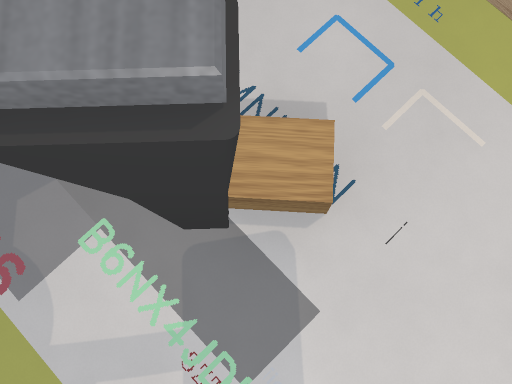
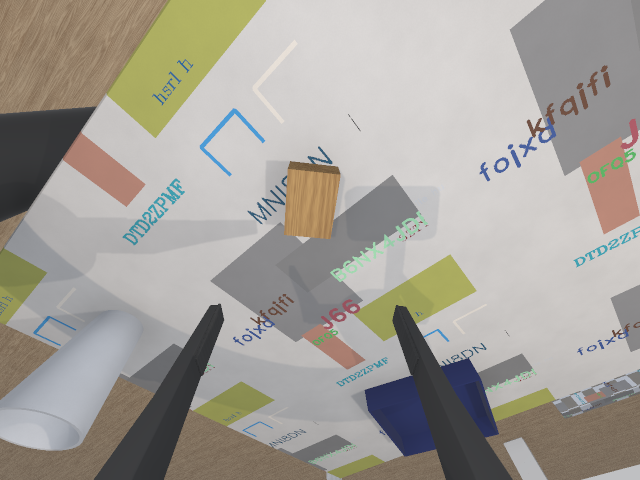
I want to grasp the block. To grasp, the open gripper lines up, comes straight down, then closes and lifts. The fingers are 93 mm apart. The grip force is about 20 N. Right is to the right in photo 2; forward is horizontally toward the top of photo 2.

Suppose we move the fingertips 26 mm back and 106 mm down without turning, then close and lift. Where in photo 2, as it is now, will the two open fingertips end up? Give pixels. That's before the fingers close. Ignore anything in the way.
(261, 248) and (359, 249)

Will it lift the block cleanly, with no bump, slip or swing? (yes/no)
no

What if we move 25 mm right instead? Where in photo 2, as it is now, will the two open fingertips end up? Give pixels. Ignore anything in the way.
(269, 311) and (439, 312)
